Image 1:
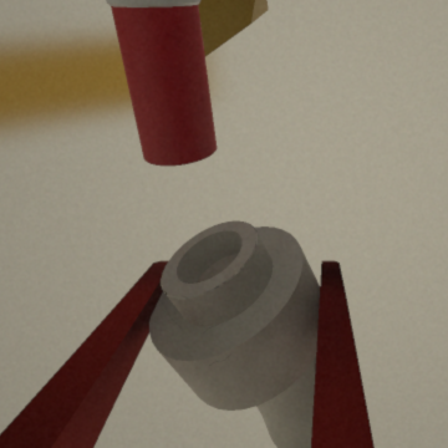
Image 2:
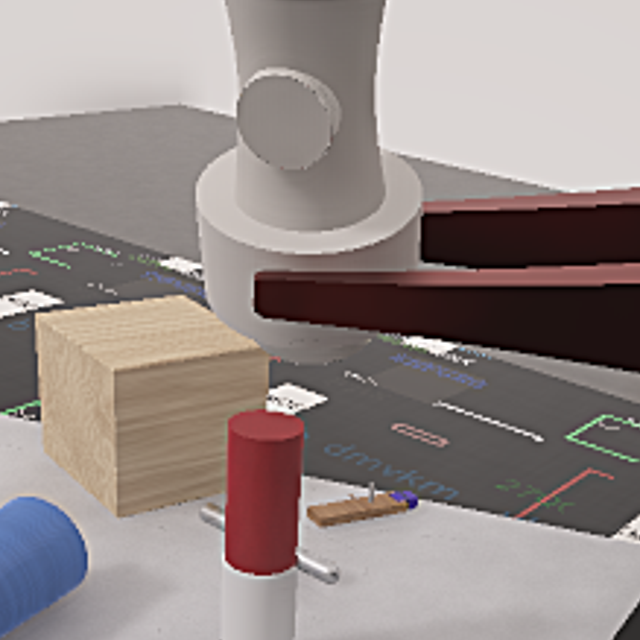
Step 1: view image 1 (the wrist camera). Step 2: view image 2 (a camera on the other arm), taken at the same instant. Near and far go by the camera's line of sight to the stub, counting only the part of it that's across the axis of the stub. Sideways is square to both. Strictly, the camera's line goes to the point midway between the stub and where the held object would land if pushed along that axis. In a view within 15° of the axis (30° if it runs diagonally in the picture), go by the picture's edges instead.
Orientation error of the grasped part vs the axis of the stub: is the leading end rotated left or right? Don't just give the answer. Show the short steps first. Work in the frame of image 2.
Leading end at (312, 326)
50 mm back along its center line: (307, 108)
If it were straight, that would be at (326, 84)
The difference has a component of 18.7 px left
At about 5.16 px/mm, that's 18.7 / 5.16 = 3.6 mm
Its tail end leans asin(3.6 / 50) = 4° that way, so its leading end points right
=> right
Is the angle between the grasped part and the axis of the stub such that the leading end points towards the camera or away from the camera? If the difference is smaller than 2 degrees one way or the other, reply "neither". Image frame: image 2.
away
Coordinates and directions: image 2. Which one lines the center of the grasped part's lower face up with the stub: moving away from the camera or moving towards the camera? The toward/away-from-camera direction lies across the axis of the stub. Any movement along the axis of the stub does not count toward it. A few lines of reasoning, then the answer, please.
Image 2: leading end at (312, 326), stub at (266, 424)
Image 1: leading end at (209, 255), stub at (181, 151)
Let g be the gap along the axis, d the offset away from image 2's camera, and s the offset to the right in image 2
s ≈ 9.3 mm
In image 2 it looks 22.1 mm out along the axis: 0.92 g + 0.39 d - 0.01 s = 22.1
In image 1 it looks 2.6 mm across the axis (right is positive): -0.94 d - 0.33 s = 2.6
Solving: g = 26.7 mm, d = -6.0 mm
=> away
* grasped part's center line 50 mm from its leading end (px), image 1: (279, 362)
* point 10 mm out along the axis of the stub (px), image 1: (187, 184)
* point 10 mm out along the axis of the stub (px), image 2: (267, 384)
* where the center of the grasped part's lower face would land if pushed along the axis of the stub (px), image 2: (305, 437)
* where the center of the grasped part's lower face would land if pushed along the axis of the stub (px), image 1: (195, 165)
